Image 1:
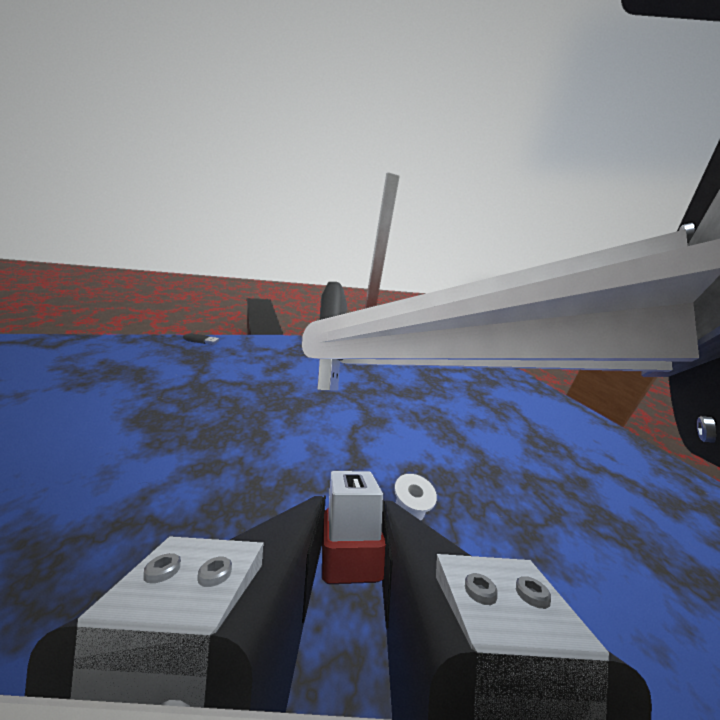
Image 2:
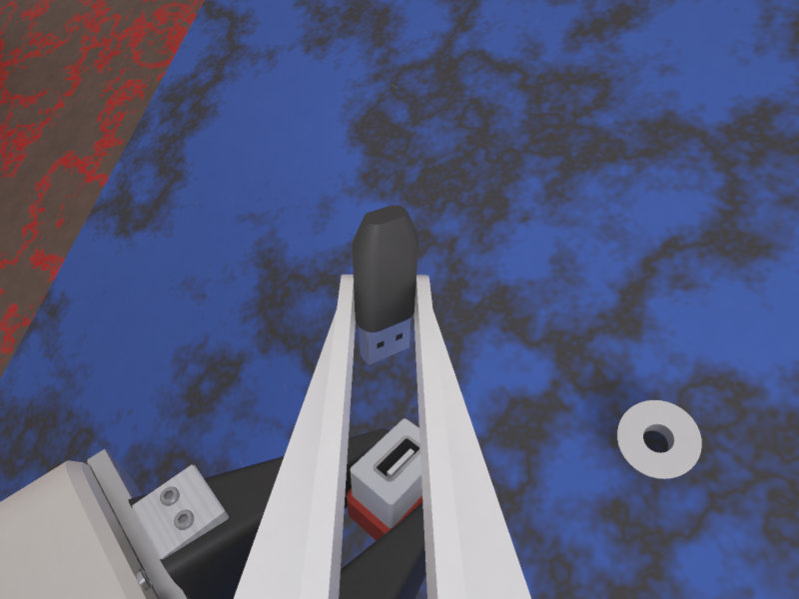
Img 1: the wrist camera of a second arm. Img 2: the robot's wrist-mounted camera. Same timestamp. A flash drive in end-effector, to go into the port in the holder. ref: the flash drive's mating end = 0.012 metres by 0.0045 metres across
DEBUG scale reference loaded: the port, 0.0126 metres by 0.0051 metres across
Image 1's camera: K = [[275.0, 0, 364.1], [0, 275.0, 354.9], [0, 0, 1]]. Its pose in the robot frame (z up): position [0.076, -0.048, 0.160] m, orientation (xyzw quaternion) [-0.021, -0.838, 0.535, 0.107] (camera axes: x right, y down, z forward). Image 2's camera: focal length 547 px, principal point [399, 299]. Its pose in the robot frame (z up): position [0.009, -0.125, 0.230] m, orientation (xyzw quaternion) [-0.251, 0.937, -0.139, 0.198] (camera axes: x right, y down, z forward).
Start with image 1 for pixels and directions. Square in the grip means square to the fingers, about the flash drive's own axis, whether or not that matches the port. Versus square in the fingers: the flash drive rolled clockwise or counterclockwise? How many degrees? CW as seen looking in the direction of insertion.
counterclockwise, 31 deg
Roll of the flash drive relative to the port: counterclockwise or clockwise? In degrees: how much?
clockwise, 17 deg
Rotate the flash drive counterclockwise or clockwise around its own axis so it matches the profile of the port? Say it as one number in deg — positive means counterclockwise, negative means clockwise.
17
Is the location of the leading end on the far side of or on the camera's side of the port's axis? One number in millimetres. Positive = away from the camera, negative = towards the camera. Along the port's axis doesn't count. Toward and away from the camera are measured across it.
5
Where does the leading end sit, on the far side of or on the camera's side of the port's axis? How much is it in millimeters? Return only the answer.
far side, 5 mm
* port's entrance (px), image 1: [354, 480]
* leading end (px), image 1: [328, 390]
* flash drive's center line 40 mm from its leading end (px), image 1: [335, 286]
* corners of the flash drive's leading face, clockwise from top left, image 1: [317, 390], [327, 390], [338, 391], [329, 390]
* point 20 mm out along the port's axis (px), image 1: [357, 420]
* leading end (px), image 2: [384, 351]
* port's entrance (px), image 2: [398, 457]
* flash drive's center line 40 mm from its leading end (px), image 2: [385, 215]
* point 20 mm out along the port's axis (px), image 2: [400, 412]
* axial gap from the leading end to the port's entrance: 29 mm
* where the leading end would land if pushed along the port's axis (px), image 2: [384, 421]
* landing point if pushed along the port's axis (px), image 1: [322, 474]
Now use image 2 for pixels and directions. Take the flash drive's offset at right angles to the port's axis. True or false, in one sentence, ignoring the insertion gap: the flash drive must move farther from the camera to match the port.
False, it must not move farther from the camera.
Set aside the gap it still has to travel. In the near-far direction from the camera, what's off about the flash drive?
It's too far from the camera.
